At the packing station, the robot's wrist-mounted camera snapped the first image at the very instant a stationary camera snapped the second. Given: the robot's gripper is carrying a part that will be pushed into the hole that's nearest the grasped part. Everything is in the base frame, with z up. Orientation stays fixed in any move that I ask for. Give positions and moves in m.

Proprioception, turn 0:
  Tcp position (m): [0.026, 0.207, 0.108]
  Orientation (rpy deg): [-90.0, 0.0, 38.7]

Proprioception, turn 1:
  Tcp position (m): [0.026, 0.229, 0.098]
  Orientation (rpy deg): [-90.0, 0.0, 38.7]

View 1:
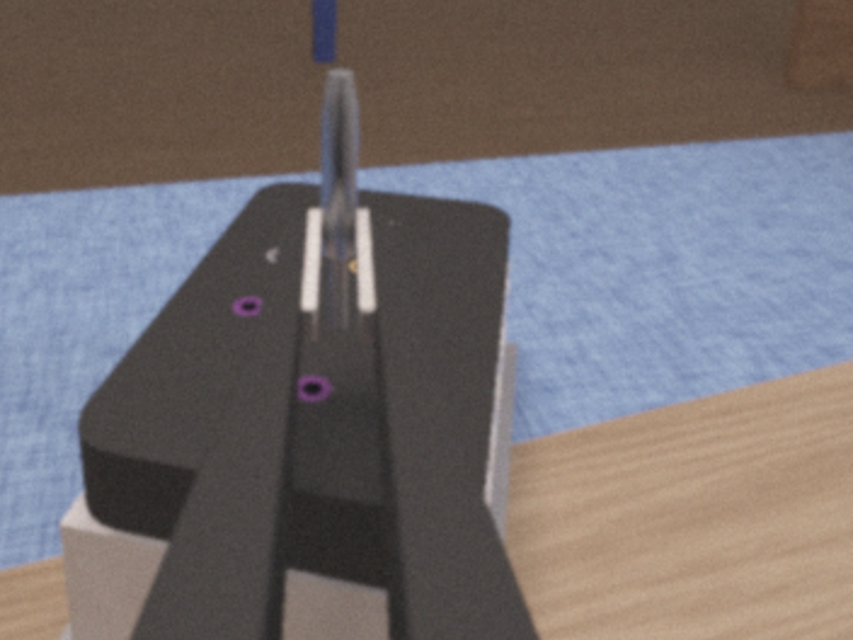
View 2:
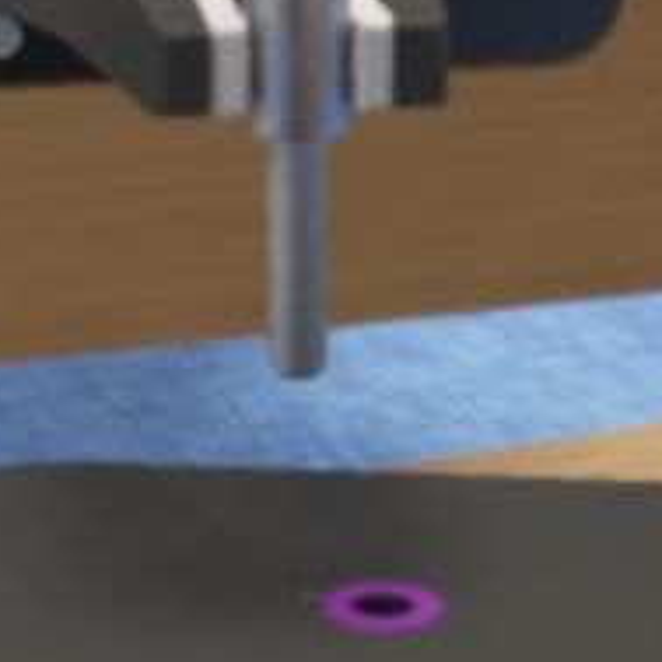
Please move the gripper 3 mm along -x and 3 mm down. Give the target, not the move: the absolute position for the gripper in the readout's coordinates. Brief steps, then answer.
Now at [0.026, 0.229, 0.098]
Move by [-0.003, 0.000, -0.003]
x: 0.026 - 0.003 = 0.023
y: 0.229 + 0.000 = 0.229
z: 0.098 - 0.003 = 0.095
Final answer: [0.023, 0.229, 0.095]
